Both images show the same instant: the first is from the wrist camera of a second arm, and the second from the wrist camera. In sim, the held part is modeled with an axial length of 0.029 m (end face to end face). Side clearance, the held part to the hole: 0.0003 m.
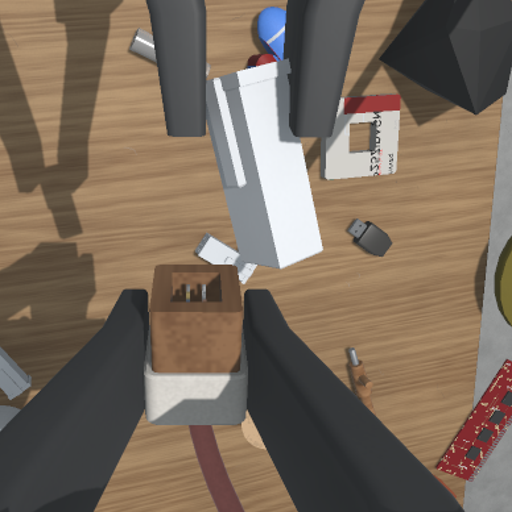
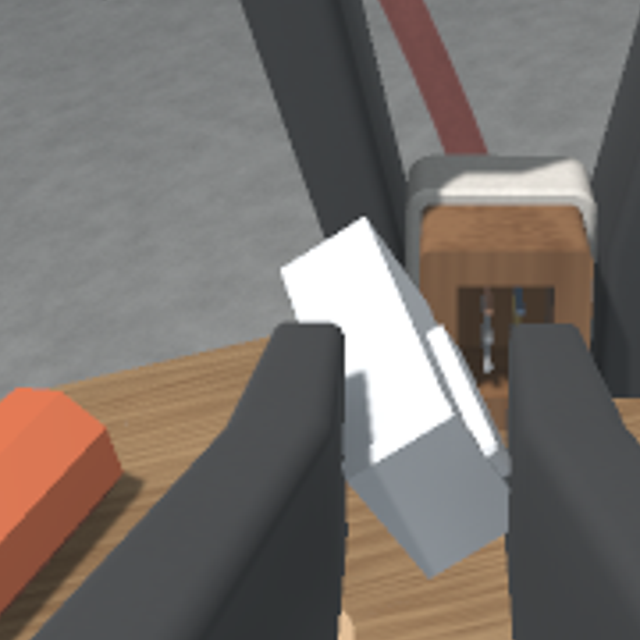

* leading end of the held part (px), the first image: (281, 257)
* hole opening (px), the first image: (196, 286)
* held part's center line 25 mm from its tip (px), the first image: (245, 100)
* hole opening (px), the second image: (504, 342)
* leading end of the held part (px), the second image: (354, 284)
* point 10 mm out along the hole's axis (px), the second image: (509, 389)
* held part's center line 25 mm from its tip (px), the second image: (426, 464)
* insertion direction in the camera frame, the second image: [0.00, -0.40, 0.92]
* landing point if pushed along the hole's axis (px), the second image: (359, 238)
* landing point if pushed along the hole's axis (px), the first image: (276, 315)
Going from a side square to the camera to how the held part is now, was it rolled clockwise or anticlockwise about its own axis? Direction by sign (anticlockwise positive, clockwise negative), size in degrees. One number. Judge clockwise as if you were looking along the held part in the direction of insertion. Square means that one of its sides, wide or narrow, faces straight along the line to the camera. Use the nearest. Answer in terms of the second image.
+12
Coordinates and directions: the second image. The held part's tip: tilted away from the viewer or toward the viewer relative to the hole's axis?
toward
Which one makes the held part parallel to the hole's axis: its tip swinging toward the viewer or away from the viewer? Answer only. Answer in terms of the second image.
away
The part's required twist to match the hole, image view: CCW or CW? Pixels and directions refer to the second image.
CW
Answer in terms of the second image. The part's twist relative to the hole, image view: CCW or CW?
CCW
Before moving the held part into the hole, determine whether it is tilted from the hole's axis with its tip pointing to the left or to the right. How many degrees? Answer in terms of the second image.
left, 15°
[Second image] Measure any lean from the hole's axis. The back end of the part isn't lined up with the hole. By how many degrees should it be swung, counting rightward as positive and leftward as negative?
-15°
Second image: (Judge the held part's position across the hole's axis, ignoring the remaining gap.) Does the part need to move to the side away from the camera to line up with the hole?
Yes
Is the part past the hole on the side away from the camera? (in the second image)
No
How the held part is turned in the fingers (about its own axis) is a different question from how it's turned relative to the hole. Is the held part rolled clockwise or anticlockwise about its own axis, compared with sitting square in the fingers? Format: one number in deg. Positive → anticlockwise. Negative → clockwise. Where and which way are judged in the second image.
+29
